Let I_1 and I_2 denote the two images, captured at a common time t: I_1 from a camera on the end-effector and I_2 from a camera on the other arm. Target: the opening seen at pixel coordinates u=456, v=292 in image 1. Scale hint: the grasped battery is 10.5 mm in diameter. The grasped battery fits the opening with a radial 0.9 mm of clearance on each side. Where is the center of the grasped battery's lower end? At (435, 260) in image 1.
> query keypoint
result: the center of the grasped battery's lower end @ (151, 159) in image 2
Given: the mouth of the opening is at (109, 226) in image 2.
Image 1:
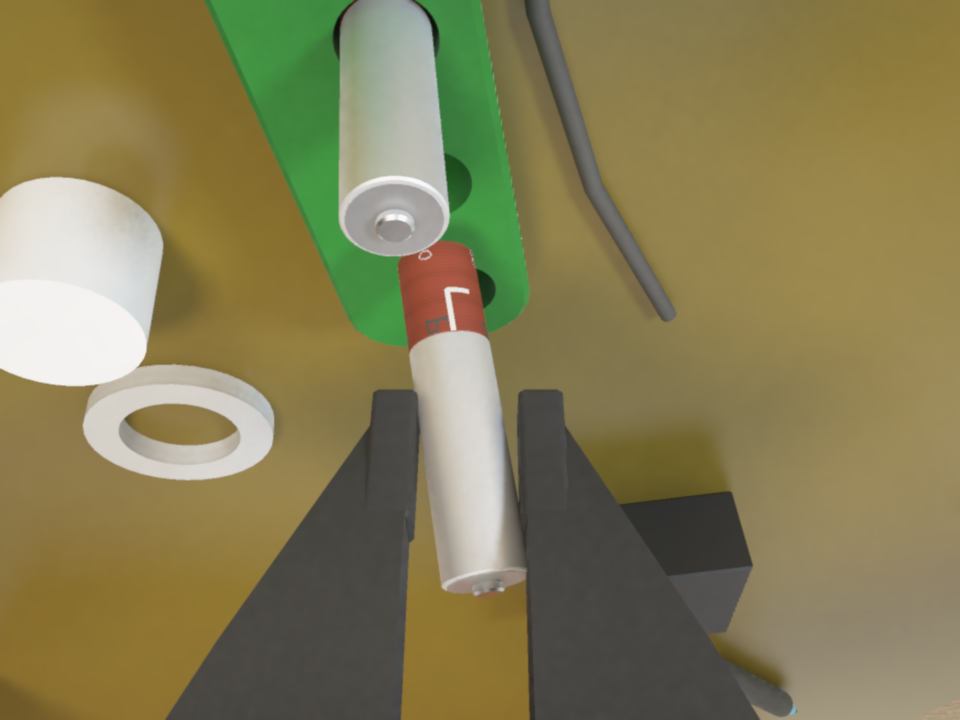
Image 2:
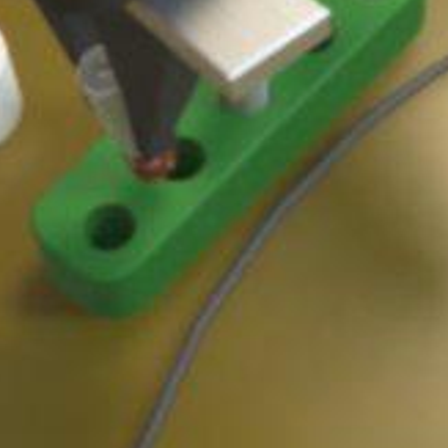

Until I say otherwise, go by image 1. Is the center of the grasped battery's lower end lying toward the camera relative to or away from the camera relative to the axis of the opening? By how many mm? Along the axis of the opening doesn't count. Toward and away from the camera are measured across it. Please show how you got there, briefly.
Image 1: tip at (435, 260), opening at (456, 292)
Image 2: tip at (151, 159), opening at (109, 226)
Let g be the gap along the axis, d the offset away from image 1's camera, and s the offset to the right in image 1
s ≈ -2.7 mm
In image 1 it looks -4.6 mm out along the axis: 0.76 g + 0.65 d + 0.01 s = -4.6
In image 2 it looks 12.8 mm across the axis (right is positive): -0.9 d + 0.43 s = 12.8
Solving: g = 7.2 mm, d = -15.5 mm
So: 15.5 mm toward

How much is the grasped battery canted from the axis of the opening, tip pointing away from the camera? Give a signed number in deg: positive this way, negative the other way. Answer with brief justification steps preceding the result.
Tip at (435, 260)
30 mm back along its center line: (468, 468)
If it were straight, that would be at (450, 450)
The difference has a component of 23.3 px away from the camera
At about 4.2 px/mm, that's 23.3 / 4.2 = 5.5 mm
Its tail end leans asin(5.5 / 30) = 11° that way, so its tip points toward the camera
So: -11
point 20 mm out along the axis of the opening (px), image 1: (467, 399)
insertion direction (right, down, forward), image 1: [-0.09, -0.80, 0.59]
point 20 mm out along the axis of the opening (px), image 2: (95, 176)
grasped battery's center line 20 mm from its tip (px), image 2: (131, 121)
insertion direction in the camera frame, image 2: [-0.05, 0.53, 0.85]
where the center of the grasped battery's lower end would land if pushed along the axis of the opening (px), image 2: (155, 177)
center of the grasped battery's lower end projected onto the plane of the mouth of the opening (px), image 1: (432, 222)

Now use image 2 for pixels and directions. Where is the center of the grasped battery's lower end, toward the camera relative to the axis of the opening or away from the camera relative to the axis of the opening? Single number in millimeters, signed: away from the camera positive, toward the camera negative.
9.6

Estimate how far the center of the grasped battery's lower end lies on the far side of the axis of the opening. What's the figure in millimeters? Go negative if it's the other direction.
9.6
